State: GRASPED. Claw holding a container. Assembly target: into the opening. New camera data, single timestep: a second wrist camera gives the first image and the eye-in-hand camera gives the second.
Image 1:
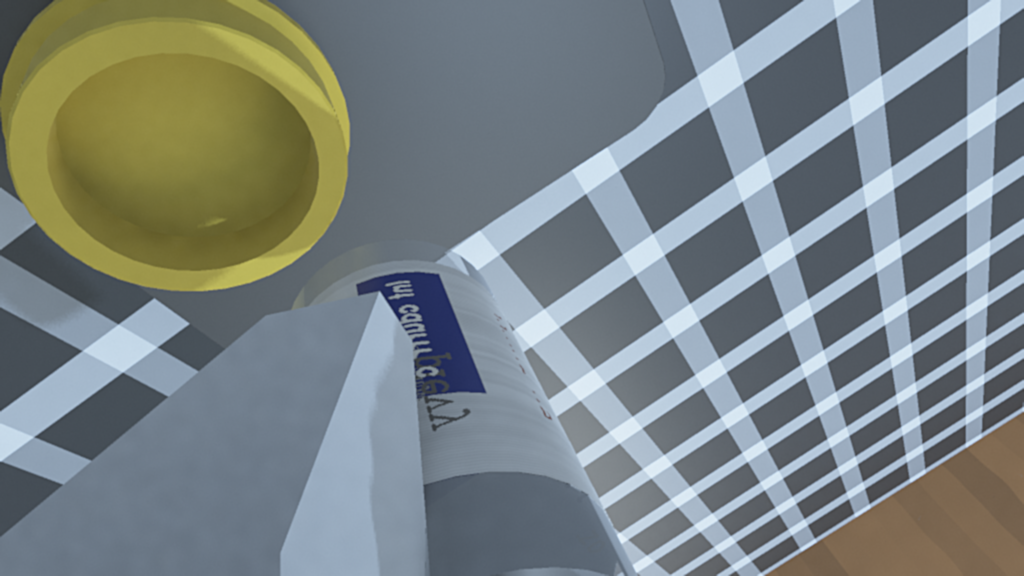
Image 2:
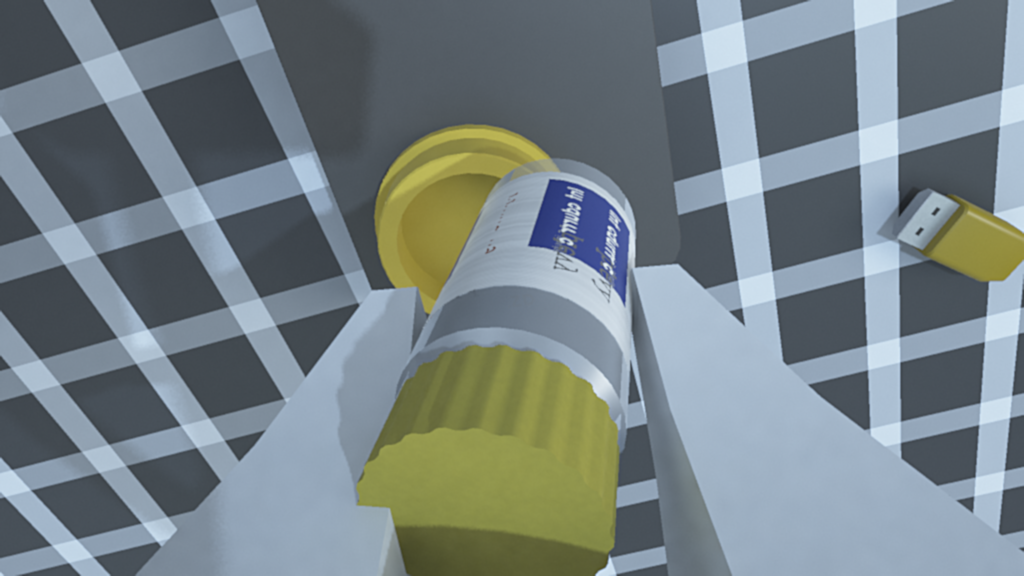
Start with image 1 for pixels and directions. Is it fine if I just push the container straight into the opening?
Not yet. Swing the container's rear end 5° to the right and 11° away from the viewer, pivoting on its leading end. Shift the container 21 mm to the left and 10 mm toward the viewer. Then slide it straight in.
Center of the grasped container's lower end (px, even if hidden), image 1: [394, 325]
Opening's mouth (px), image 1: [193, 173]
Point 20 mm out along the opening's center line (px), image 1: [196, 257]
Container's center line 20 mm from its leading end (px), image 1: [419, 426]
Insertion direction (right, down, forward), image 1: [-0.35, -0.61, 0.71]
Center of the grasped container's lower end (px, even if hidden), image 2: [558, 226]
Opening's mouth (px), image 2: [474, 245]
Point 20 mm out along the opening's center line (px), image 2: [472, 292]
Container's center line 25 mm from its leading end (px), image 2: [538, 305]
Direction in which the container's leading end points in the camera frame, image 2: [0.17, -0.52, 0.84]
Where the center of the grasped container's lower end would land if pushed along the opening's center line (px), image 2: [547, 169]
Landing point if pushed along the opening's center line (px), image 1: [355, 211]
